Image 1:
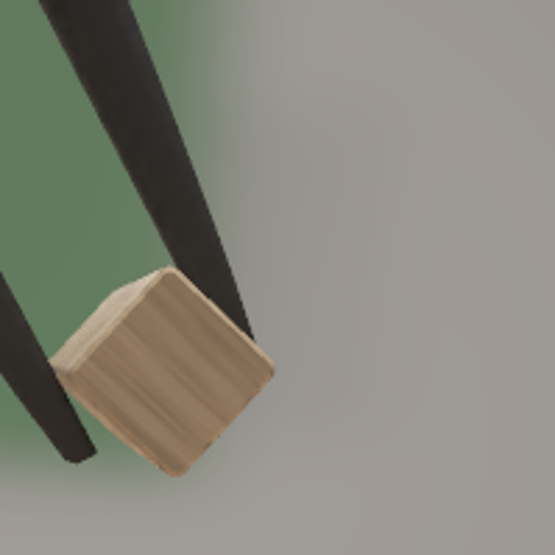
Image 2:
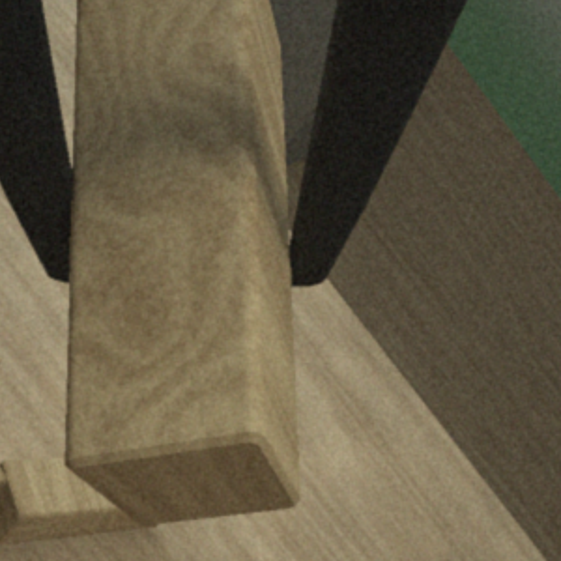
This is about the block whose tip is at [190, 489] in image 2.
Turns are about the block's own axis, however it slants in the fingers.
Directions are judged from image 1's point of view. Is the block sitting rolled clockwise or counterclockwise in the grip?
Counterclockwise
